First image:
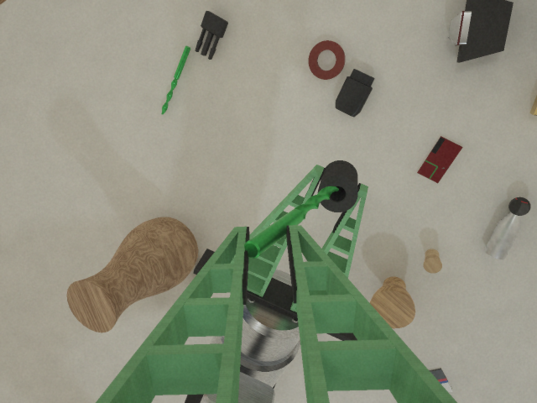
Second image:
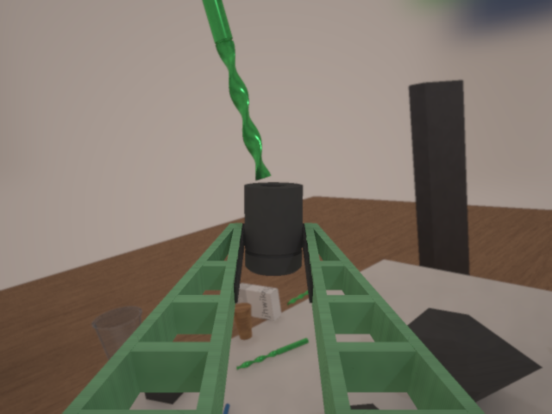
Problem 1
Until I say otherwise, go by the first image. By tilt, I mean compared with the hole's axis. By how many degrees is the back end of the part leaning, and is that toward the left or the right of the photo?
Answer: 15.7°, toward the left.
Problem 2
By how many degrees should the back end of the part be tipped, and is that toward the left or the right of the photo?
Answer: 15.7°, toward the right.
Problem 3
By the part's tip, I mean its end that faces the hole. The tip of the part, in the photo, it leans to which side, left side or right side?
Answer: right
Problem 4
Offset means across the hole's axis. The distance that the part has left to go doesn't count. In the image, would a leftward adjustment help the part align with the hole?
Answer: No
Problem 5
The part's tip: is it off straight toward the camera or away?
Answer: Away, by 2.6°.
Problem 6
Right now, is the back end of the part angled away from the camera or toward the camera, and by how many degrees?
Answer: Toward the camera, 2.6 degrees
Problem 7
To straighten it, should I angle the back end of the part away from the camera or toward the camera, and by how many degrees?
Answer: Away from the camera, 2.6 degrees
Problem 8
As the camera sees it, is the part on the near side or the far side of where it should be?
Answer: the near side
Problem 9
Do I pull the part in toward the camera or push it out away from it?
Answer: Push it out away from the camera, 3.3 mm.
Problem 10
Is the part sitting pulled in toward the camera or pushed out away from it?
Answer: Pulled in toward the camera, 3.3 mm.
